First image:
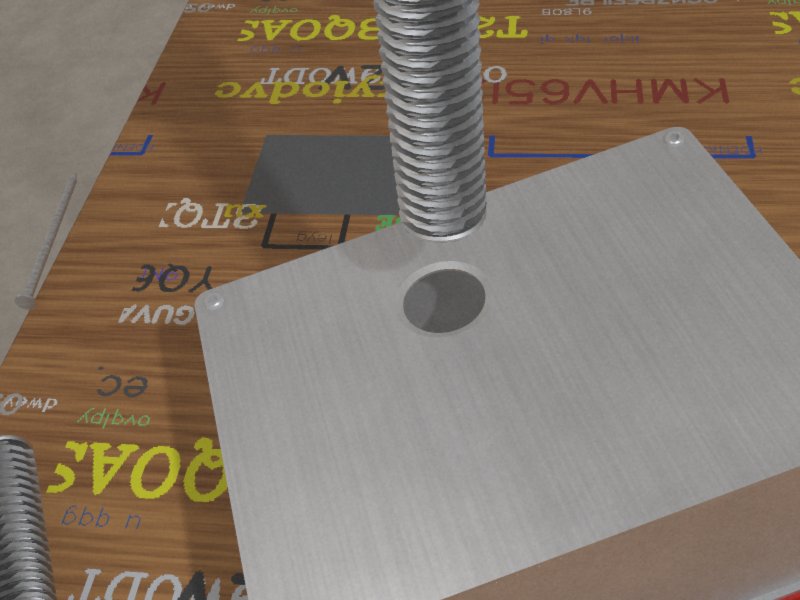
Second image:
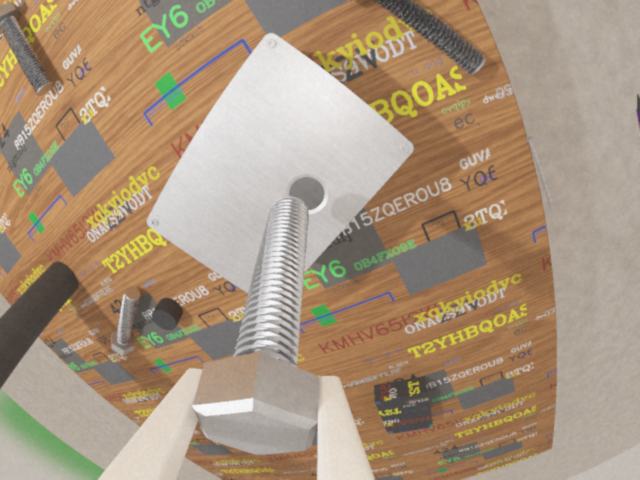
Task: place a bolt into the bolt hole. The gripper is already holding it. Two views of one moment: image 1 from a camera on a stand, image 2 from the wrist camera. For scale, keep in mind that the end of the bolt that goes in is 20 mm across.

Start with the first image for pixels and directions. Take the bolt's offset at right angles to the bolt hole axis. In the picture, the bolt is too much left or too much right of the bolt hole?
Too much right

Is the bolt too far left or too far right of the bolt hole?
right

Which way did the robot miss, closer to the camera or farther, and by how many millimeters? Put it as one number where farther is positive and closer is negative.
-6 mm

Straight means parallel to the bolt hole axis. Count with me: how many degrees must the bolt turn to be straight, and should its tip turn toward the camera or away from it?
5.9 degrees, away from the camera.

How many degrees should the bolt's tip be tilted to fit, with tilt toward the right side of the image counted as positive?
6.5°

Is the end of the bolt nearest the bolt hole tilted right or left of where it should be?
left

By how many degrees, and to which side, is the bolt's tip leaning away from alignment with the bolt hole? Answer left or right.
6.5 degrees, left
